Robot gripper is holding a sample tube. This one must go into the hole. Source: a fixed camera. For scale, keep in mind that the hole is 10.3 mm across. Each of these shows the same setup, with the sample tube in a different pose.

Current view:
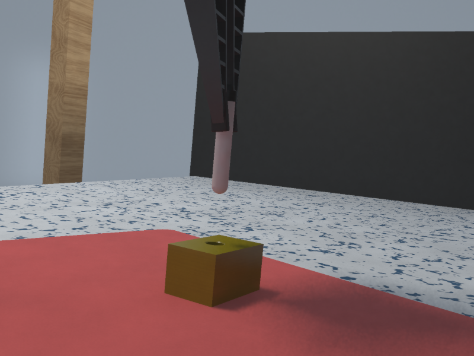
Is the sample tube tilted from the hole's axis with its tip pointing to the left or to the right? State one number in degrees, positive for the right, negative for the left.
0
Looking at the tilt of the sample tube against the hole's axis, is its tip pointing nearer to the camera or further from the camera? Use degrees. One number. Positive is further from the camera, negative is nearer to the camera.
0
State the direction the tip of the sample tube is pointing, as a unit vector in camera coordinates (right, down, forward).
[-0.09, 0.99, 0.07]
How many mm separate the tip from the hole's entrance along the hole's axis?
27 mm

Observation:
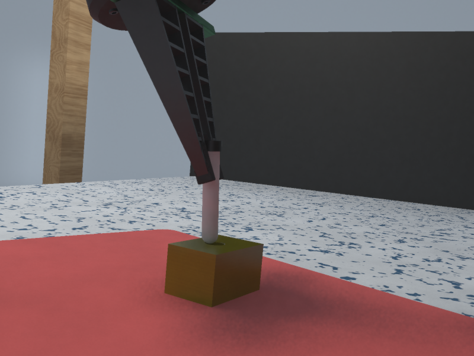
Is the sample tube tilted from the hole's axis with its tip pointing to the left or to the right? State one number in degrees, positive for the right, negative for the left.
4
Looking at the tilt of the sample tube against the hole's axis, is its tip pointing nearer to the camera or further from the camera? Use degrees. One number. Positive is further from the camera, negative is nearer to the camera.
1
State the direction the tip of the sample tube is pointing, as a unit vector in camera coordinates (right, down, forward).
[-0.03, 1.00, 0.09]
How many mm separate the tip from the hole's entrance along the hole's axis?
0 mm

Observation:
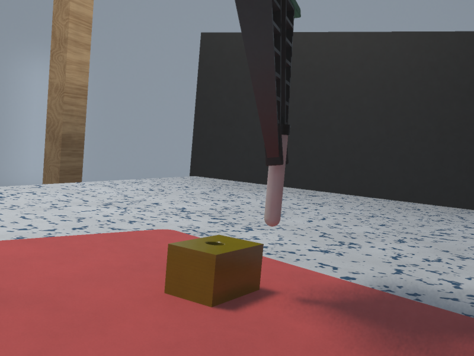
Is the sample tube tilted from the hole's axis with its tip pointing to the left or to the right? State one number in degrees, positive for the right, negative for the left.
0
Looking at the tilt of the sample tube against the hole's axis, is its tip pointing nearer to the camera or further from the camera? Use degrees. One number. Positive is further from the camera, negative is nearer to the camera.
0
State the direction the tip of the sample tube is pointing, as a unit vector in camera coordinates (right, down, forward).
[-0.08, 0.99, 0.07]
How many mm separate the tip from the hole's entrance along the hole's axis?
12 mm

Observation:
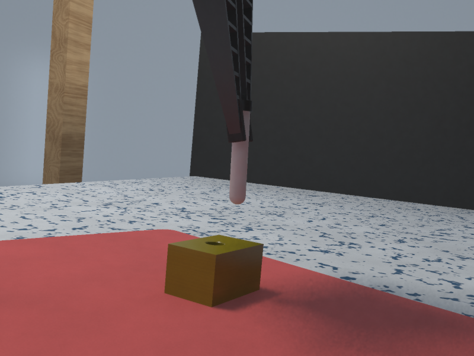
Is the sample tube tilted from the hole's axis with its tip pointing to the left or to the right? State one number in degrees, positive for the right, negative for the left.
2
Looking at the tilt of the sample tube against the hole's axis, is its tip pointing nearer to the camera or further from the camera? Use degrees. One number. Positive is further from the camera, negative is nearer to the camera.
-2
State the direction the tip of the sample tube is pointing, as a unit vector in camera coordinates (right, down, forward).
[-0.05, 1.00, 0.03]
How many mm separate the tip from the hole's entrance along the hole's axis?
23 mm

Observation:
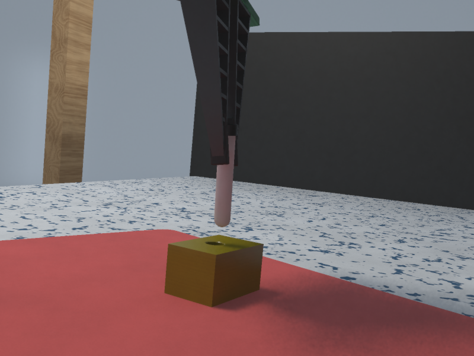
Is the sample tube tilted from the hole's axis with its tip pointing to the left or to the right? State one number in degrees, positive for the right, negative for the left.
1
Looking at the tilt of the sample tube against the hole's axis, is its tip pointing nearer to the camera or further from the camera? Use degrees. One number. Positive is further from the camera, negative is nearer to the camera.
4
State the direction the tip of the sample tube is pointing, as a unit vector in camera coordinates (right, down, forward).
[-0.06, 0.99, 0.15]
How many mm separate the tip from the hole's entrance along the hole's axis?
9 mm

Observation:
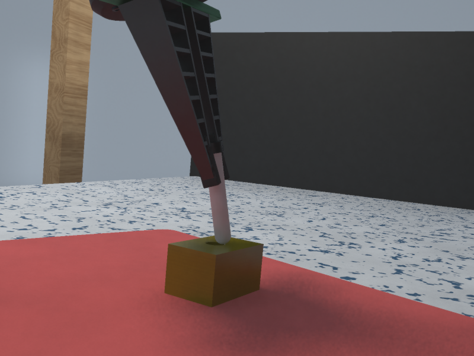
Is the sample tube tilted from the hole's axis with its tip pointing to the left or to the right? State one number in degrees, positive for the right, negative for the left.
11
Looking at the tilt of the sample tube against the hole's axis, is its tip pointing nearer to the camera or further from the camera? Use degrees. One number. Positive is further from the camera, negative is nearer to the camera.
4
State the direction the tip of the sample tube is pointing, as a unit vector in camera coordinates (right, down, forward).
[0.11, 0.98, 0.14]
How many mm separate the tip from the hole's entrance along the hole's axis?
0 mm

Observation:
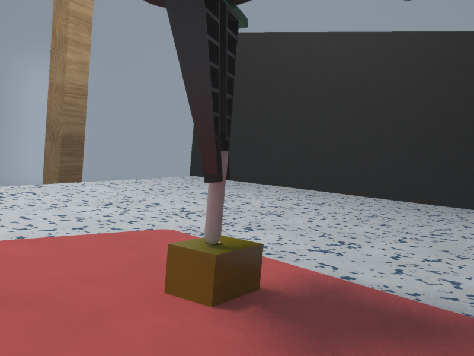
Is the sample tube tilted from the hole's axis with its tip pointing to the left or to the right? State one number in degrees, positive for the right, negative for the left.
0
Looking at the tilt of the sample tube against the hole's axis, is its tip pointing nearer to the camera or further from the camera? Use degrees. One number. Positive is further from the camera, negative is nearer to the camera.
0
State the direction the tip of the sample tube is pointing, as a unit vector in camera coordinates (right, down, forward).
[-0.09, 0.99, 0.07]
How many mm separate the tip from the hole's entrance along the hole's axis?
1 mm

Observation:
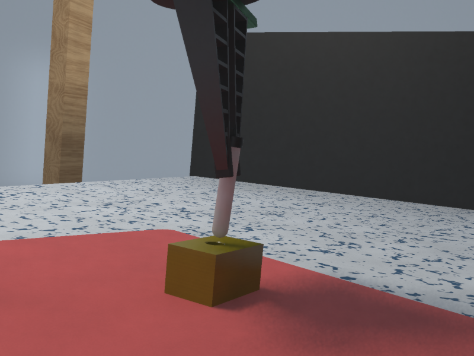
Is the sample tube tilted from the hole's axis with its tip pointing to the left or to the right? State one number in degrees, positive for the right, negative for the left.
-4
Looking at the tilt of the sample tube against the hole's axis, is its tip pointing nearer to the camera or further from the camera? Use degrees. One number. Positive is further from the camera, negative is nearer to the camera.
1
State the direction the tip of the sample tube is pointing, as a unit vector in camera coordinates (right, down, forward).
[-0.15, 0.99, 0.09]
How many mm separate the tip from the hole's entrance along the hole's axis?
3 mm
